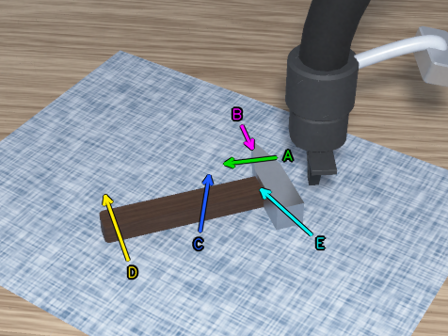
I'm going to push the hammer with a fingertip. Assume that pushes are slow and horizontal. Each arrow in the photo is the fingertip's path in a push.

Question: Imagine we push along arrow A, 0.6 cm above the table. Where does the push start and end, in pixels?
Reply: From (275, 157) to (225, 163)

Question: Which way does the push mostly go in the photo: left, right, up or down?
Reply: left

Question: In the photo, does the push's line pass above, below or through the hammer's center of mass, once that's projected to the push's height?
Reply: Above it

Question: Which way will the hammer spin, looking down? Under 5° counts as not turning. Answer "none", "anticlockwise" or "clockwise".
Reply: anticlockwise
